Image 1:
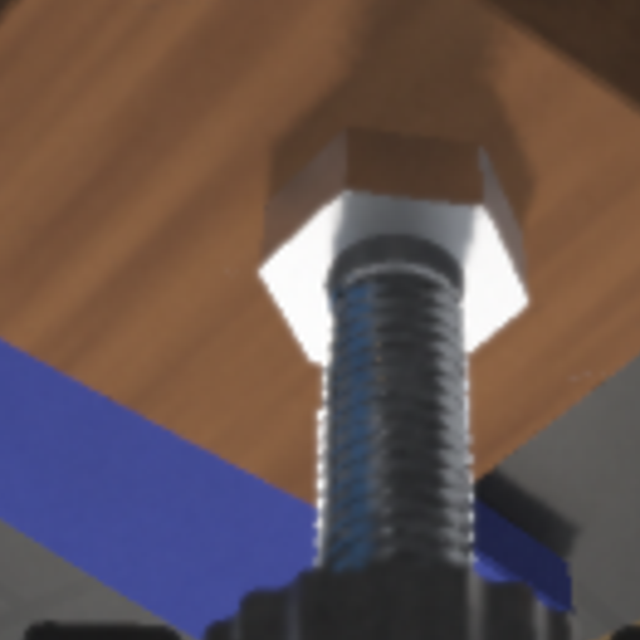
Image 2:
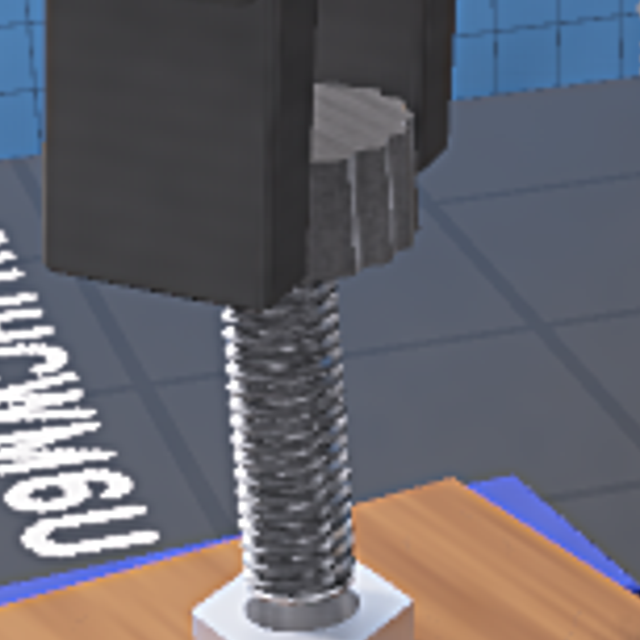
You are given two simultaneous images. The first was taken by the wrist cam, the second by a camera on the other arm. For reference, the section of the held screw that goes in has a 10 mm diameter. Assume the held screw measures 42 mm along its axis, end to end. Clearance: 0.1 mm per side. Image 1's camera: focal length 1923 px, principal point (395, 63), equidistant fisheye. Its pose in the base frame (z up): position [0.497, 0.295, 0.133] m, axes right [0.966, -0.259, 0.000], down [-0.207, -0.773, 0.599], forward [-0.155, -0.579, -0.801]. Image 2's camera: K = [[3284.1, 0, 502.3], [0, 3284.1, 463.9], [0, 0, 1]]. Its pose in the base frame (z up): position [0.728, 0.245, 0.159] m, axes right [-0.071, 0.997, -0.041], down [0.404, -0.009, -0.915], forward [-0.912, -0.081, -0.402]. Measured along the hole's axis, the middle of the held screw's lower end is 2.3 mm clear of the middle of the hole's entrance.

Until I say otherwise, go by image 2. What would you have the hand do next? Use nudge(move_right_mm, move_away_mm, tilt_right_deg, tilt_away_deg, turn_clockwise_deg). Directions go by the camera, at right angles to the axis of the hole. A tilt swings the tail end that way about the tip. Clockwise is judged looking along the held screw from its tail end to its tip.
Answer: nudge(0.0, 0.0, 0, 0, 0)
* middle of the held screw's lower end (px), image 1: (394, 309)
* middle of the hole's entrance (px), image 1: (394, 287)
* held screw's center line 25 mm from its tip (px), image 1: (395, 592)
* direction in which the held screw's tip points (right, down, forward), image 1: [0.00, -0.60, 0.80]
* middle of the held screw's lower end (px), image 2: (300, 582)
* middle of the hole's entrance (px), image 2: (302, 606)
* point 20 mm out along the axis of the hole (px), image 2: (286, 394)
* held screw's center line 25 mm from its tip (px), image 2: (280, 313)
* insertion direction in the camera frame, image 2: [0.04, 0.91, 0.40]
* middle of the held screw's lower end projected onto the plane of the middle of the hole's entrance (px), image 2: (302, 606)
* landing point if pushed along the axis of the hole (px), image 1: (394, 286)
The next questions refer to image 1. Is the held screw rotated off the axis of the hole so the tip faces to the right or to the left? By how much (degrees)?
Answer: 0°
